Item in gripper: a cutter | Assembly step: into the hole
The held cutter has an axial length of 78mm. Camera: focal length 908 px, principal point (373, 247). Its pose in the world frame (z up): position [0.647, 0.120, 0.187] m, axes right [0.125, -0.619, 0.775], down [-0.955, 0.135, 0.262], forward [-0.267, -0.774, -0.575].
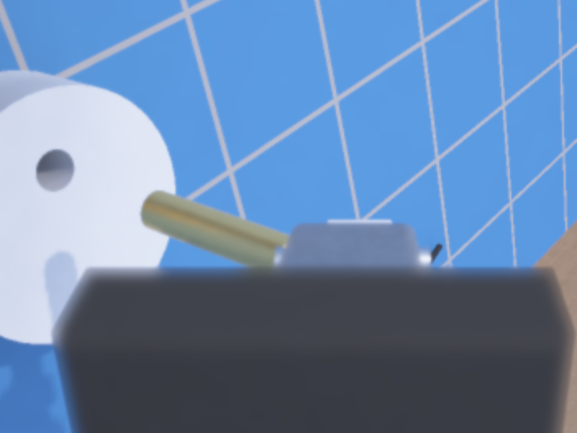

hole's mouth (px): (55, 170)
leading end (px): (153, 208)
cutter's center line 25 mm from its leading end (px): (251, 244)
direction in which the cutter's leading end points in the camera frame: [-0.82, -0.28, 0.50]
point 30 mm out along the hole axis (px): (144, 203)
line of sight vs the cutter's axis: 46.0°
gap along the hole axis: 33 mm
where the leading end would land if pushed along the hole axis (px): (53, 171)
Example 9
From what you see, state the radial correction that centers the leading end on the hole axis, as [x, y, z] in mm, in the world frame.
[0.1, -0.5, 0.0]
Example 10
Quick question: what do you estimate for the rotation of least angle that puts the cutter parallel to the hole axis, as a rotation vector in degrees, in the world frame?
[-4, 2, 0]
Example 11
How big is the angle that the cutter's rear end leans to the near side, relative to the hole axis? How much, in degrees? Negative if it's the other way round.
-4.8
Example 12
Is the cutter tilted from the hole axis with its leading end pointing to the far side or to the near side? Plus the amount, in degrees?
near side, 4.8°
